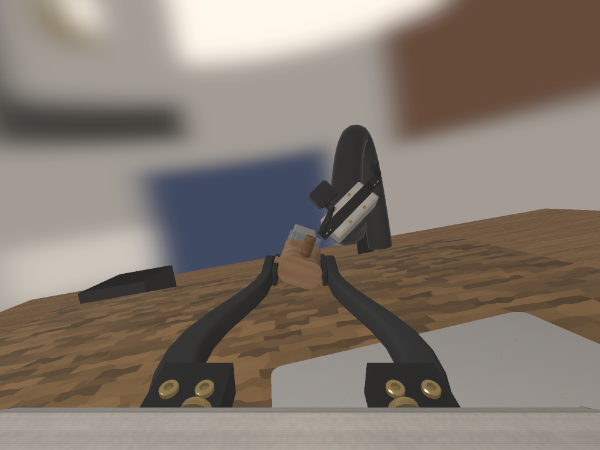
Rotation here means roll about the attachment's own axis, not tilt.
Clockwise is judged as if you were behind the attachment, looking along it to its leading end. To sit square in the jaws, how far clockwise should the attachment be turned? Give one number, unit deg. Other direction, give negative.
-18.8
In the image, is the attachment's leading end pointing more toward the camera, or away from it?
away
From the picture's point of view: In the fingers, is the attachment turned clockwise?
yes
